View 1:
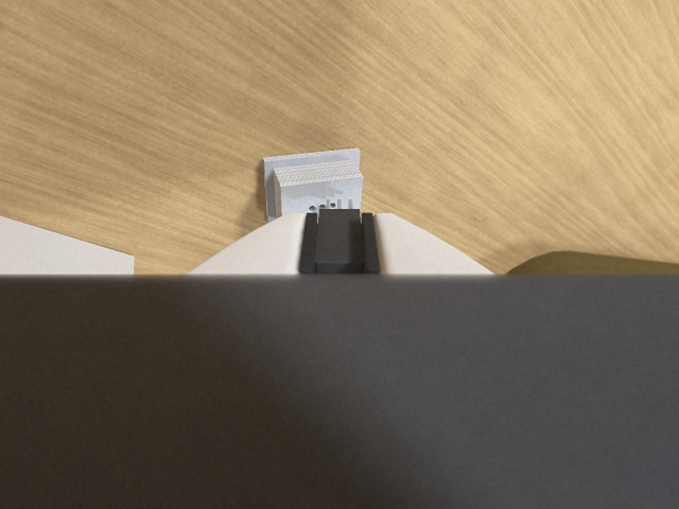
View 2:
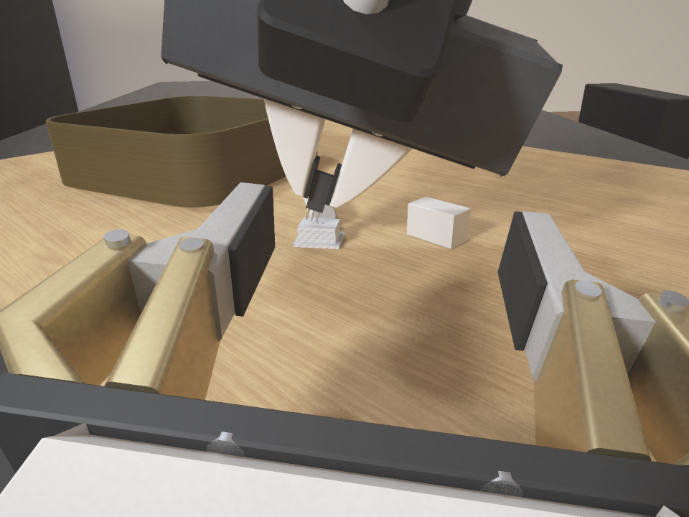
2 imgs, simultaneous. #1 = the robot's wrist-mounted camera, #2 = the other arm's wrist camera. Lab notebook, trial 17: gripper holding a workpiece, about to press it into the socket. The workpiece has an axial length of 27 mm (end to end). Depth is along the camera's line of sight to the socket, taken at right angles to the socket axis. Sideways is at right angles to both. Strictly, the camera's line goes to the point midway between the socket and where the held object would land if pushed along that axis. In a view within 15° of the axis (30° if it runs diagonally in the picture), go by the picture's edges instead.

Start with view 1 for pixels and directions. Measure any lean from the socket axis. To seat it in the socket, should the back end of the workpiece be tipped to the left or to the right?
right
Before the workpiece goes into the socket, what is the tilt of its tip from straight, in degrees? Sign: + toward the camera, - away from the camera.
-15°
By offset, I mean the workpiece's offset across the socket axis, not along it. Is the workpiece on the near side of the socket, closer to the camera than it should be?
Yes
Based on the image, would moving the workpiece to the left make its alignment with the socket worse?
No
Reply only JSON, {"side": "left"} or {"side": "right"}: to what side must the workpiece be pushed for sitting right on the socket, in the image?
{"side": "left"}
